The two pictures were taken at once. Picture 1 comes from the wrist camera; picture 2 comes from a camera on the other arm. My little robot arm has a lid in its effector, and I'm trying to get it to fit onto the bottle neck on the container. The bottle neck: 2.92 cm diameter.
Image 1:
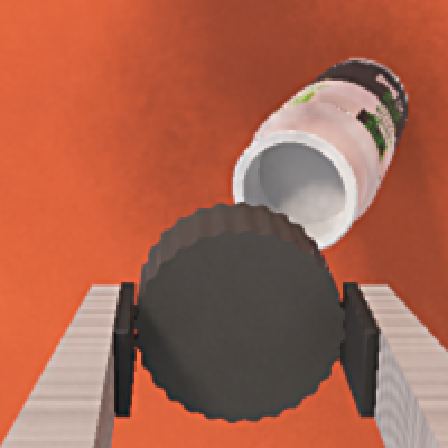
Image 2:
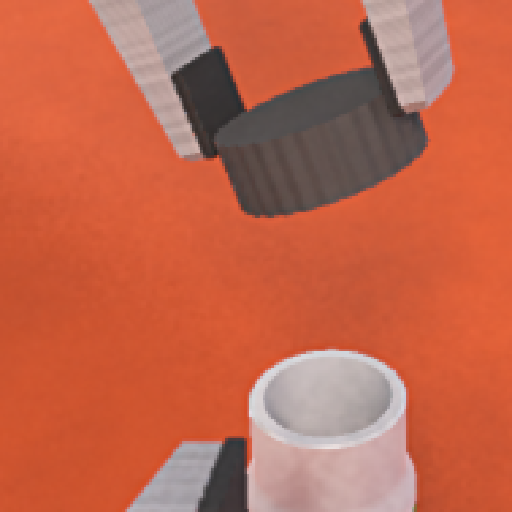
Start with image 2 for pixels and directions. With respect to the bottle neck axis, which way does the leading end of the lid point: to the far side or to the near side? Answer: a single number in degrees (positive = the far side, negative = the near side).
-10

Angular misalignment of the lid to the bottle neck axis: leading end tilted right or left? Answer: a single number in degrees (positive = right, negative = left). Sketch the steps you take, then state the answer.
Leading end at (334, 171)
10 mm back along its center line: (314, 118)
If it were straight, that would be at (333, 118)
The difference has a component of 18.9 px left
At about 5.91 px/mm, that's 18.9 / 5.91 = 3.2 mm
Its back end leans asin(3.2 / 10) = 19° that way, so its leading end points right
=> 19

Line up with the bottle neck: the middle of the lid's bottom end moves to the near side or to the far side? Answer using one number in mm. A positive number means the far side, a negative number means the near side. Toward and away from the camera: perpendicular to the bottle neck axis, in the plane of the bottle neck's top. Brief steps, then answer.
Image 2: leading end at (334, 171), bottle neck at (328, 394)
Image 1: leading end at (234, 292), bottle neck at (293, 193)
Let g be the gap along the axis, d the offset away from image 2's camera, and s the offset to the right in image 2
s ≈ 2.2 mm
In image 2 it looks 37.6 mm out along the axis: 0.79 g + 0.61 d = 37.6
In image 1 it looks 2.4 mm across the axis (right is positive): 0.83 d - 0.55 s = 2.4
Solving: g = 44.2 mm, d = 4.3 mm
=> -4.3
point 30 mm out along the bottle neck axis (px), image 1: (257, 239)
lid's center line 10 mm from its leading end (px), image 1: (238, 321)
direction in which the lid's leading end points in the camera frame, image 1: [0.00, -0.22, 0.98]
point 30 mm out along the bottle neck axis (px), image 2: (324, 255)
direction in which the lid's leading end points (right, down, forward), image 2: [0.32, 0.90, 0.29]
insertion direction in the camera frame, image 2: [-0.02, 0.90, 0.44]
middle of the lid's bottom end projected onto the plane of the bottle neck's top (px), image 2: (339, 380)
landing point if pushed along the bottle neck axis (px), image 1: (291, 213)

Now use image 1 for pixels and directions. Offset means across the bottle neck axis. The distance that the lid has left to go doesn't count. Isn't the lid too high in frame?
No
